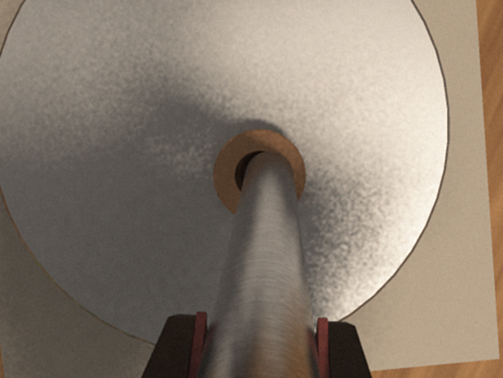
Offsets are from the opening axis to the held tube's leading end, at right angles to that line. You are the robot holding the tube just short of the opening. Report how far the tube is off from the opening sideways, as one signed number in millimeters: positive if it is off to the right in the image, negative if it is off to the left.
+2 mm

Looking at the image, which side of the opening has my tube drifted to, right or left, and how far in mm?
Right, 2 mm

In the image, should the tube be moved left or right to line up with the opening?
Left

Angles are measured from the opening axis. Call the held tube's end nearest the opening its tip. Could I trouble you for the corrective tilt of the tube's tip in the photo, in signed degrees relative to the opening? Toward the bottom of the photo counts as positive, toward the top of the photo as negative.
+8°

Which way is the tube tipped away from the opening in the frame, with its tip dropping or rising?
rising
